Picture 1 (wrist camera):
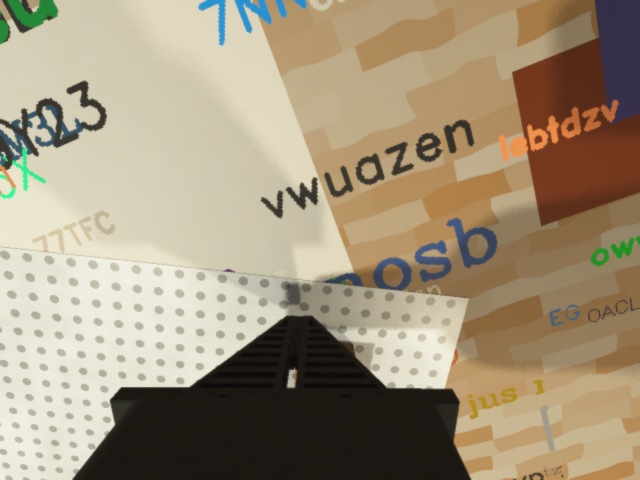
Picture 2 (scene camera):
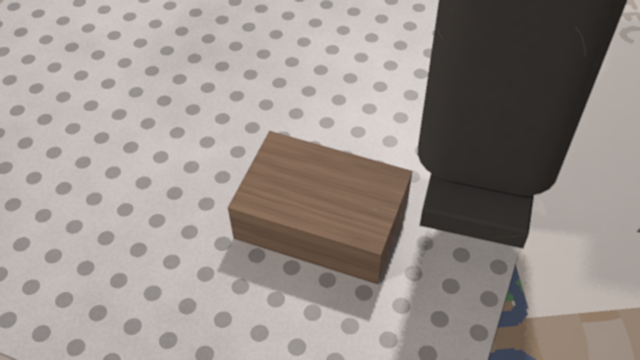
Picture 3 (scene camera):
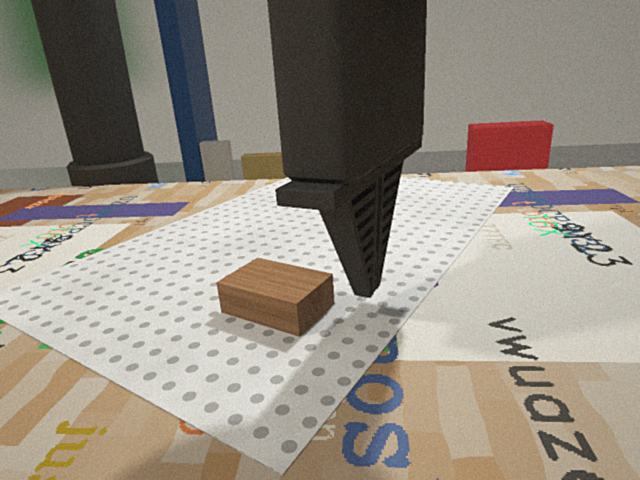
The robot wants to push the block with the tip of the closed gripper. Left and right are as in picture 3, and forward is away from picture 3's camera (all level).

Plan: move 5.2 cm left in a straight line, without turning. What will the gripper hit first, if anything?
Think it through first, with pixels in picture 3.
Path of the gripper's tip: (367, 290) to (249, 296)
Height above the table: 1.1 cm to 1.1 cm
After 1.5 cm, a finger hits the block at (332, 273).
Answer: The block
